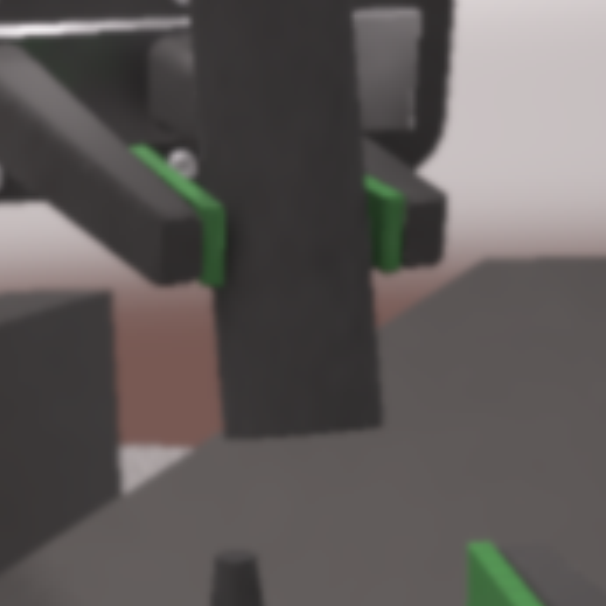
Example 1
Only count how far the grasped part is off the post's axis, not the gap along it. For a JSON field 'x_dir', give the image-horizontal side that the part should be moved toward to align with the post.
left
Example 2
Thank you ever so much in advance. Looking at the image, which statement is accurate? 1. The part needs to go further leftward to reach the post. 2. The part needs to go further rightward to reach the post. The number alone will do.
1
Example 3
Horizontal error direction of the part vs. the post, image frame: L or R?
R
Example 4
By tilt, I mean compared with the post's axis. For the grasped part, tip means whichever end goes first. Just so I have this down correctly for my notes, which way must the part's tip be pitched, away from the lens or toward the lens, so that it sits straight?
Away
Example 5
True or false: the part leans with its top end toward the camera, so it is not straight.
False
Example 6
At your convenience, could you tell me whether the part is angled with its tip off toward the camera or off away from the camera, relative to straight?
Toward
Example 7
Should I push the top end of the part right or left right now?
Right
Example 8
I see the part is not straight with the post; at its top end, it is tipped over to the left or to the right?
It is tipped to the left.
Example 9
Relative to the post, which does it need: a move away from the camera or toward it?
toward
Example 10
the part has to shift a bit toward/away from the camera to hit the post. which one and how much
toward, 14 mm
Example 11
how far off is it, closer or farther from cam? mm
farther, 14 mm
